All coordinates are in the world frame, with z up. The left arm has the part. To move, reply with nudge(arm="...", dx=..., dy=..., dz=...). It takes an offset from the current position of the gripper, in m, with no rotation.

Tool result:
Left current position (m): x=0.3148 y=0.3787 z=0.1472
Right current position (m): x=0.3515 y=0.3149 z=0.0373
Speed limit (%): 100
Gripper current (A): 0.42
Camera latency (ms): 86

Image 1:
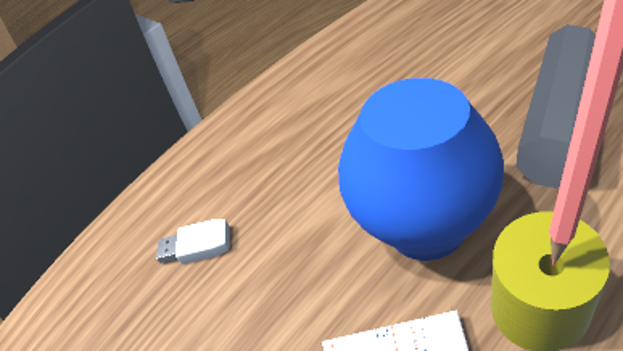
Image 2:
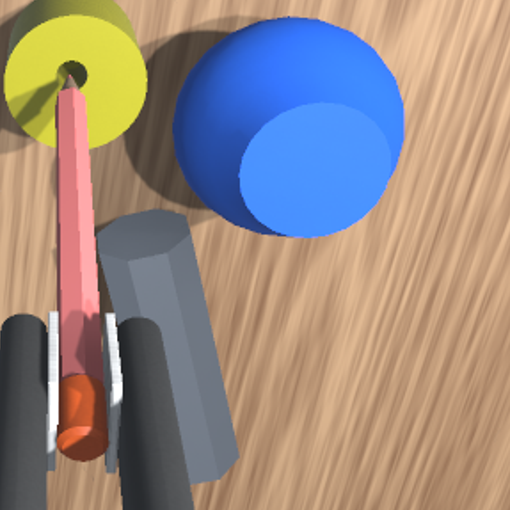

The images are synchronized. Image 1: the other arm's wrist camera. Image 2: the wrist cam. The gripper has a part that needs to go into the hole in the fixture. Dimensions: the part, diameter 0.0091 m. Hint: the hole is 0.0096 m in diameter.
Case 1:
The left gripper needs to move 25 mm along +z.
nudge(arm="left", dx=0.0000, dy=0.0000, dz=0.0250)

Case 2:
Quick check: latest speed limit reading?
100%
